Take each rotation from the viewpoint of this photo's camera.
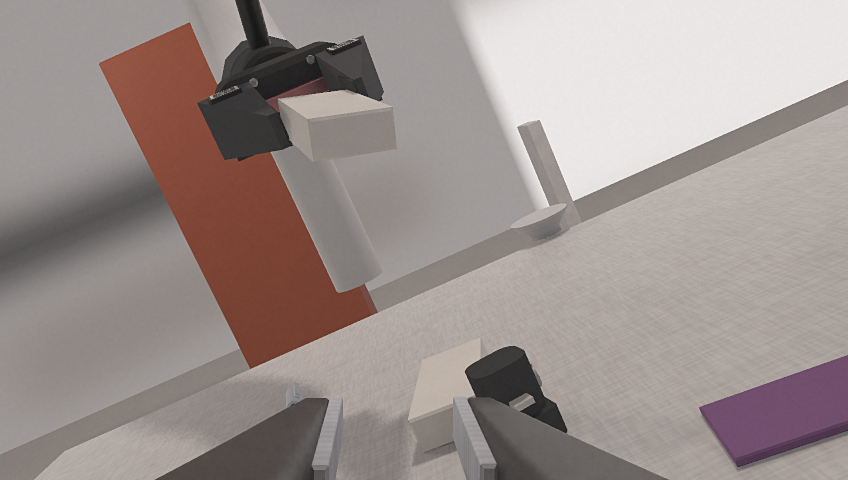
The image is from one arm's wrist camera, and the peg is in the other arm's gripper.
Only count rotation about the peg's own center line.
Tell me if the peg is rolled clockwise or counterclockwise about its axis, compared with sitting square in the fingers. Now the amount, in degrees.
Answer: clockwise, 14.7°
